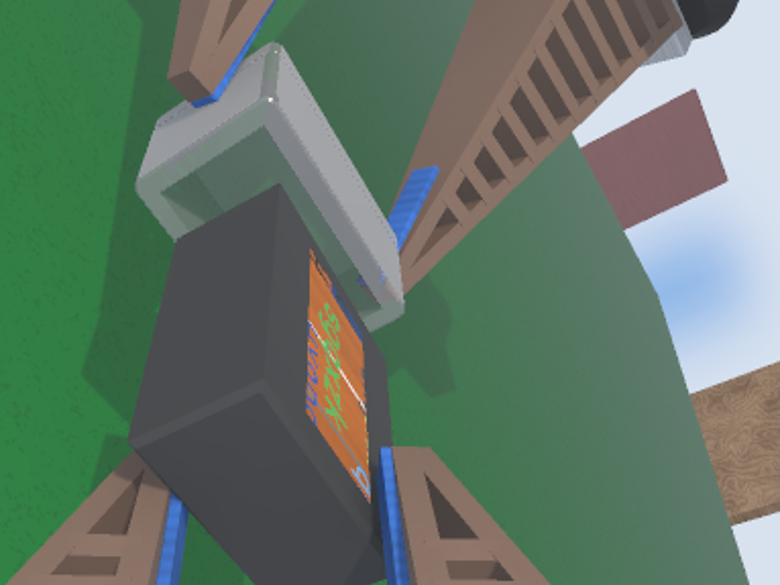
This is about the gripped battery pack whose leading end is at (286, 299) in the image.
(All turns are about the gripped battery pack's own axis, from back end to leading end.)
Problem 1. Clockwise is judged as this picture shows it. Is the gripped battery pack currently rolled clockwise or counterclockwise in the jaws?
Counterclockwise
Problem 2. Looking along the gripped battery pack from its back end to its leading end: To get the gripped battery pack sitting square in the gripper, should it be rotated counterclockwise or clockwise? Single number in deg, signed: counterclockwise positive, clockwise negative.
-31.0
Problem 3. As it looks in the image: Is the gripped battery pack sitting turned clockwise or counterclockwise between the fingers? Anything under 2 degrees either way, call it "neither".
Counterclockwise
